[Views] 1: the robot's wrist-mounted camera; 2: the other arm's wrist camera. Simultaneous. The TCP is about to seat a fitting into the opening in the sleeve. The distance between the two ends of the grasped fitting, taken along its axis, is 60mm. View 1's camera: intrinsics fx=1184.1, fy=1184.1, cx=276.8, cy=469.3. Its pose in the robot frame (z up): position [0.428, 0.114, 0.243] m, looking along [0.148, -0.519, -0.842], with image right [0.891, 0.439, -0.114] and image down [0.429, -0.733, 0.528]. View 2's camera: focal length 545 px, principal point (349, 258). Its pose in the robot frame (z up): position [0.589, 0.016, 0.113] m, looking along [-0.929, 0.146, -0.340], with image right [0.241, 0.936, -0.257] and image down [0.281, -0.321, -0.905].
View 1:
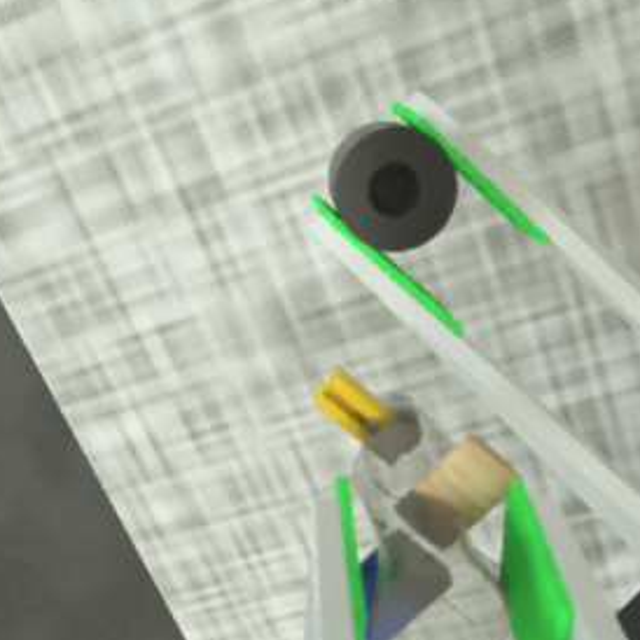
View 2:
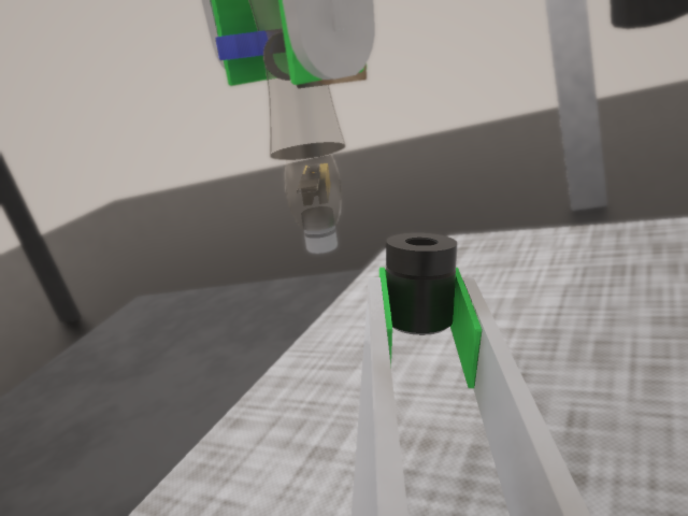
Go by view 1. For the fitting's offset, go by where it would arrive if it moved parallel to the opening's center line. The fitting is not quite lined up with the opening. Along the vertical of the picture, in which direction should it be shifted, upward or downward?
Upward
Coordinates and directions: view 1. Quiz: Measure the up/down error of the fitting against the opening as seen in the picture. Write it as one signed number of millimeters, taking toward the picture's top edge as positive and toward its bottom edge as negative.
-35 mm
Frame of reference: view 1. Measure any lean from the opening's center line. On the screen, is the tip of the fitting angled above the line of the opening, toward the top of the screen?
Yes
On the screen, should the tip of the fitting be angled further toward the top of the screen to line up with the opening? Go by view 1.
No
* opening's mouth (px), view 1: (396, 190)
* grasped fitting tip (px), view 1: (393, 411)
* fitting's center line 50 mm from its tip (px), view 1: (430, 577)
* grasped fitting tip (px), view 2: (322, 247)
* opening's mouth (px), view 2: (421, 241)
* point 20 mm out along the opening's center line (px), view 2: (424, 167)
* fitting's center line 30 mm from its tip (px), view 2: (302, 115)
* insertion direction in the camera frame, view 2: [0.00, 0.96, 0.29]
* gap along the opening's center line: 5 mm
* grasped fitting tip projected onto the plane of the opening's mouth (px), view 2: (322, 266)
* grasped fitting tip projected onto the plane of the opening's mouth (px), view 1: (391, 403)
